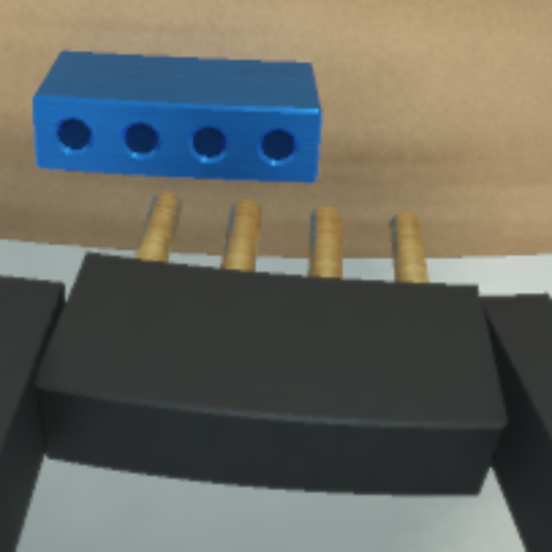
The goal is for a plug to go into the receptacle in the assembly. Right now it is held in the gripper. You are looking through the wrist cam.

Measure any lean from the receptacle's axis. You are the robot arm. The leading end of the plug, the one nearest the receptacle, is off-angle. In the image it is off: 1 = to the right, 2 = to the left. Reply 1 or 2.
1
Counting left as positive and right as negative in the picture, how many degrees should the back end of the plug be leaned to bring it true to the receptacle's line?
-5°
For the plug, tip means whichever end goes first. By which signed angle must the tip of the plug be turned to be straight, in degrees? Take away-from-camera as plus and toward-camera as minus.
+4°
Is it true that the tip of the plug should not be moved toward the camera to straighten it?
Yes
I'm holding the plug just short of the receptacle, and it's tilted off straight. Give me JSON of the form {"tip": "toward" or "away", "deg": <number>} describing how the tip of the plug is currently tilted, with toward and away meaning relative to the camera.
{"tip": "toward", "deg": 4}
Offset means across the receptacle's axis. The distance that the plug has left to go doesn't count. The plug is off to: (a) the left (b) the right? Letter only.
b
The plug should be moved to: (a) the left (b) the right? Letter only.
a
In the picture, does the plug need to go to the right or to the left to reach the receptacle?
It needs to go to the left.
